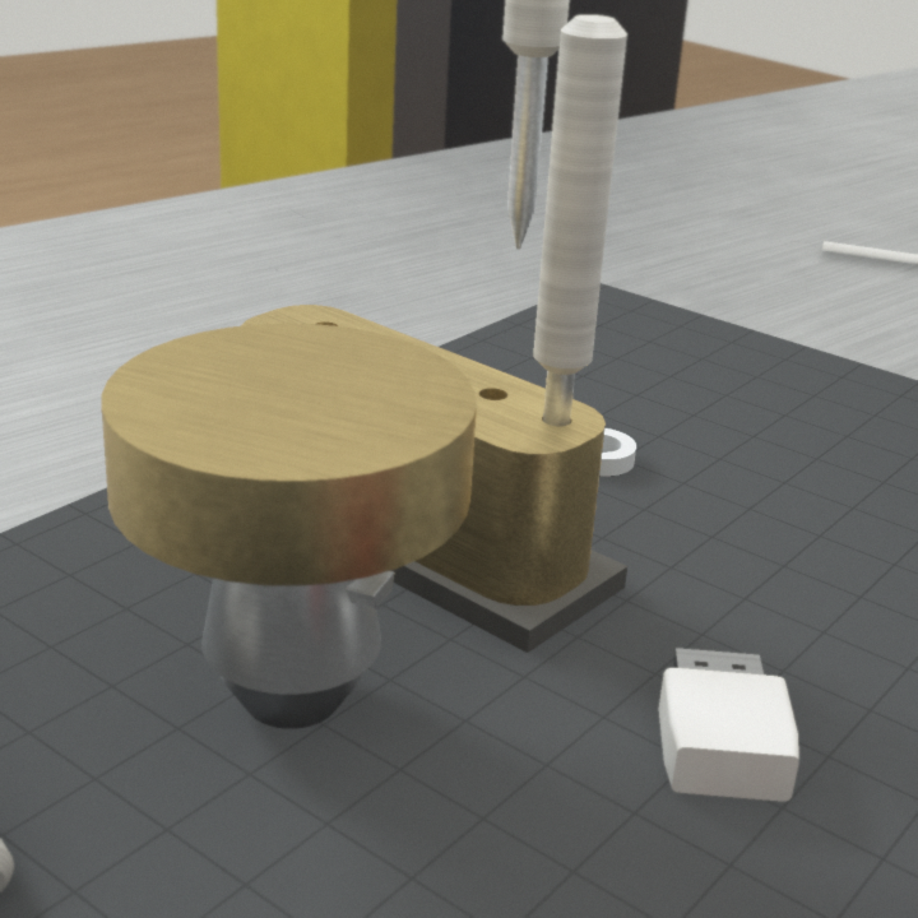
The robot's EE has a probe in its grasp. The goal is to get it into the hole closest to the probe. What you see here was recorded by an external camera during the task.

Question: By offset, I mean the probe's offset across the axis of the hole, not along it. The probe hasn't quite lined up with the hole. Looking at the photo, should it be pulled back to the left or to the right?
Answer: It should be pulled back to the left.
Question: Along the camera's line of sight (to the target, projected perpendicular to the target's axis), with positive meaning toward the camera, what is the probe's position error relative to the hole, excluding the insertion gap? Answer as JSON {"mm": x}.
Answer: {"mm": -2.1}
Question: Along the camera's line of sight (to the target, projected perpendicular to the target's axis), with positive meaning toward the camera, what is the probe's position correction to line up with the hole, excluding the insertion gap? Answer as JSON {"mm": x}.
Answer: {"mm": 2.1}
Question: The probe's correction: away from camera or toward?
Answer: Toward the camera.
